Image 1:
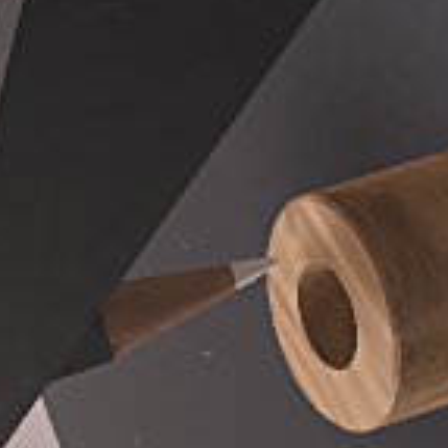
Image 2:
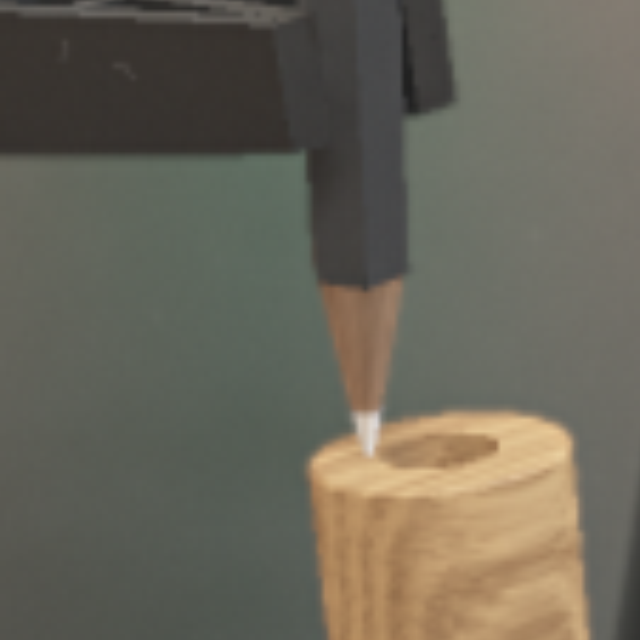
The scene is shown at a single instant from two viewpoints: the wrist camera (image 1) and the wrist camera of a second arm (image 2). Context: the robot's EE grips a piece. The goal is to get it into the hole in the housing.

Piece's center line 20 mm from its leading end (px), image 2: (358, 232)
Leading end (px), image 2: (368, 451)
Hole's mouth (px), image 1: (326, 316)
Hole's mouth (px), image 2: (438, 451)
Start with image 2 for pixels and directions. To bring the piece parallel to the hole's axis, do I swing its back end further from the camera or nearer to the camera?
Further
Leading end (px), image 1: (276, 261)
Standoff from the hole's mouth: 2 mm
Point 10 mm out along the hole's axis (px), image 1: (227, 348)
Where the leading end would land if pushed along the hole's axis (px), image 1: (293, 255)
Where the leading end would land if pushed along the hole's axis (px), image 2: (370, 471)
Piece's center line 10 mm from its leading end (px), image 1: (172, 297)
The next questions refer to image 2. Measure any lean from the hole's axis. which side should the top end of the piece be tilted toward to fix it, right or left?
left
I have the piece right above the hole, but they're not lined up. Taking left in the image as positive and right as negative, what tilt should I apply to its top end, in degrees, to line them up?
3°
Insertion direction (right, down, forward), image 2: [0.12, 0.92, 0.37]
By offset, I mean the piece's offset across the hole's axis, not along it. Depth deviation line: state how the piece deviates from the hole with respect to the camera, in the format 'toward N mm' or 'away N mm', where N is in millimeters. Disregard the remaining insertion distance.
toward 4 mm
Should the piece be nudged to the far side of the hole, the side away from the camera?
Yes
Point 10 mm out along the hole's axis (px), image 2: (427, 335)
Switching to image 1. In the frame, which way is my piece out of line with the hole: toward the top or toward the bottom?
top
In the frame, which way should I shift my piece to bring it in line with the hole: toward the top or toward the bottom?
bottom
